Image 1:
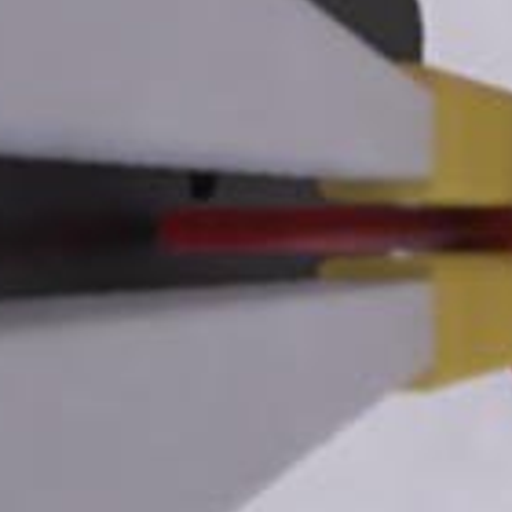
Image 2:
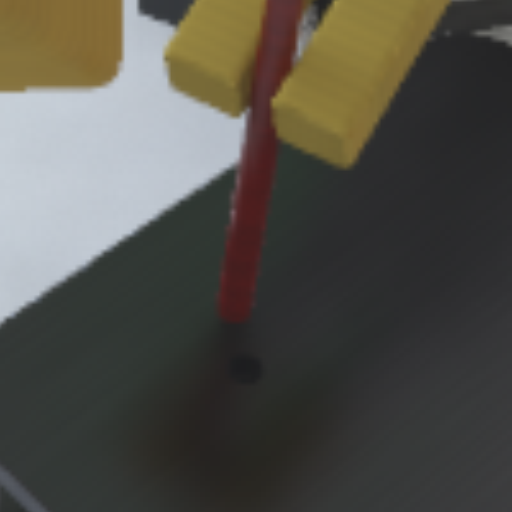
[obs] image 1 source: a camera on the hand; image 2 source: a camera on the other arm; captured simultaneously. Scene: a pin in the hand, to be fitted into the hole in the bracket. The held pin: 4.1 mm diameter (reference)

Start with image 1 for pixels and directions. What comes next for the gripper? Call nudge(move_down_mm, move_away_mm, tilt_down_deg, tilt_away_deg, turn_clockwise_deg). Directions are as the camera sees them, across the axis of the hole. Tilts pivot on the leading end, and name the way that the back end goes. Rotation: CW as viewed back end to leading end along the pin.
nudge(-4.5, 5.7, -2, 5, 0)

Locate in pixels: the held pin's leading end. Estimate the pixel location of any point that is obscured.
(170, 228)

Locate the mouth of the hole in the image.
(200, 179)

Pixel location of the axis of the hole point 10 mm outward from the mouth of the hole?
(279, 175)

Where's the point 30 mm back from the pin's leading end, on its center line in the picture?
(410, 229)

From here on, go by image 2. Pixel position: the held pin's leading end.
(233, 312)

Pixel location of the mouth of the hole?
(245, 369)

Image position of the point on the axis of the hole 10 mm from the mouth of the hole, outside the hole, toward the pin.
(254, 319)

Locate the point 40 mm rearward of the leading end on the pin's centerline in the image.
(273, 66)

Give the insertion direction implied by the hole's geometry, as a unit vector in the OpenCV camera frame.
[-0.17, 0.53, 0.83]

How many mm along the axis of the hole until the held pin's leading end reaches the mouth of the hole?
1.5 mm

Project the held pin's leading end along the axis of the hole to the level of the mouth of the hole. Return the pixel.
(232, 320)

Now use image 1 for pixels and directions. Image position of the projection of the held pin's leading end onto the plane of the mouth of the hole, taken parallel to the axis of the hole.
(159, 228)
